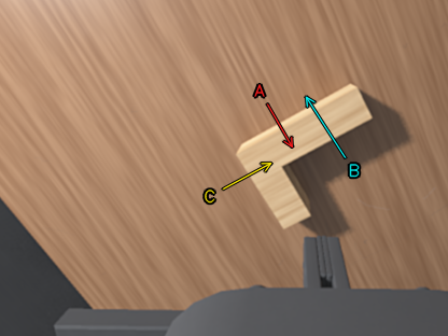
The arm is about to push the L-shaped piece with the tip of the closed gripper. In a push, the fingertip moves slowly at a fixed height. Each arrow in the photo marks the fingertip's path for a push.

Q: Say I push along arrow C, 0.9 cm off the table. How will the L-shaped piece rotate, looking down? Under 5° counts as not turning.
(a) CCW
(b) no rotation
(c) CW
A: b
